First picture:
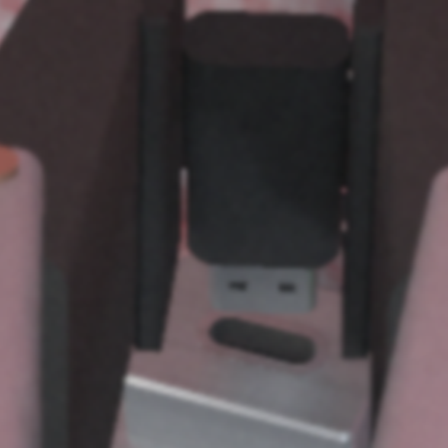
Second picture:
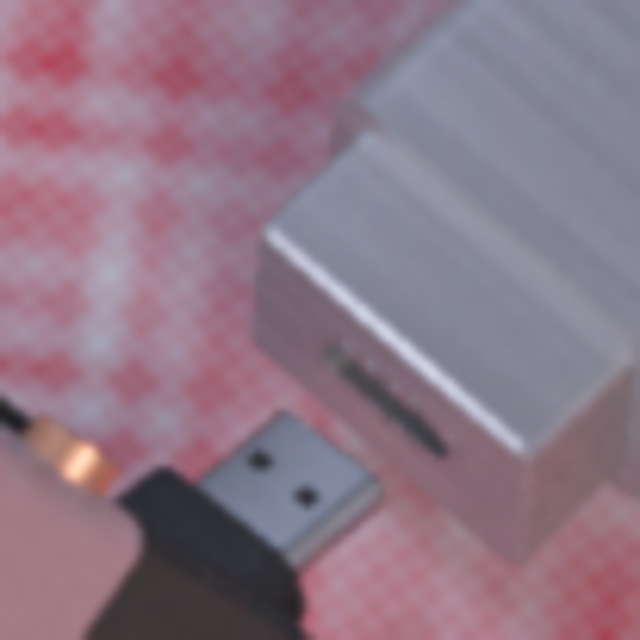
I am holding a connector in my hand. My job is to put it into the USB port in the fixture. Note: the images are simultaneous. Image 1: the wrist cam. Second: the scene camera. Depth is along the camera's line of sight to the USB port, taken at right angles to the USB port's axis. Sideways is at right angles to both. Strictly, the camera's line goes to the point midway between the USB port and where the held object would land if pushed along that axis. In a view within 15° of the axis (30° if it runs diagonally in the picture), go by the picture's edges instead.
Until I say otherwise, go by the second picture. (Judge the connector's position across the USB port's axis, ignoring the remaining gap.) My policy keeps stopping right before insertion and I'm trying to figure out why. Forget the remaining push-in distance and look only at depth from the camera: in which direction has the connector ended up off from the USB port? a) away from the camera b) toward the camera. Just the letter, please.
a
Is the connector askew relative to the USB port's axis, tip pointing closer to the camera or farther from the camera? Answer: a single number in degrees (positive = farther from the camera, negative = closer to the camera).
-1
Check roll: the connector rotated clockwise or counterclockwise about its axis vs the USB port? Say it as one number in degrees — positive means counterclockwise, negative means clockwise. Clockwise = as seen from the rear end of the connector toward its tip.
18
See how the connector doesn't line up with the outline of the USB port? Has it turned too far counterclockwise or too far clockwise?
counterclockwise
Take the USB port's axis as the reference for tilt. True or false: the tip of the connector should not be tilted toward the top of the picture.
False
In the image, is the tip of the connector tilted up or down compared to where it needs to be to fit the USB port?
down
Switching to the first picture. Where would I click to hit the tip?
(263, 301)
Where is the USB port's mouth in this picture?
(262, 340)
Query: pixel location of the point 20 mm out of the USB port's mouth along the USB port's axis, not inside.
(248, 160)
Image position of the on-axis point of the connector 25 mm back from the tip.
(266, 69)
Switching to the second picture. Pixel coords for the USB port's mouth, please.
(386, 400)
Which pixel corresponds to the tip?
(335, 454)
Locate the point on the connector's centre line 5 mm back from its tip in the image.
(264, 514)
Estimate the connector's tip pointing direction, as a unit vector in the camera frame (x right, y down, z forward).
[0.73, -0.55, 0.41]
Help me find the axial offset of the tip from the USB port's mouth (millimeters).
3.8 mm
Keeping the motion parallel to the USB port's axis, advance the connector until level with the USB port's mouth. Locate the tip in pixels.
(386, 407)
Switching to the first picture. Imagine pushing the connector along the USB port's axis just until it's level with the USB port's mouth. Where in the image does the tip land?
(265, 334)
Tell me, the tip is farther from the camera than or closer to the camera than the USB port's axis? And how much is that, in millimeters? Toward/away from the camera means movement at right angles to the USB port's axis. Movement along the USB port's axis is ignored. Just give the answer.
Farther, 0.6 mm
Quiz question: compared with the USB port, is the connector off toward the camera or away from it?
Away from it
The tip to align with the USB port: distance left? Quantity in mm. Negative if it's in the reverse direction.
0.3
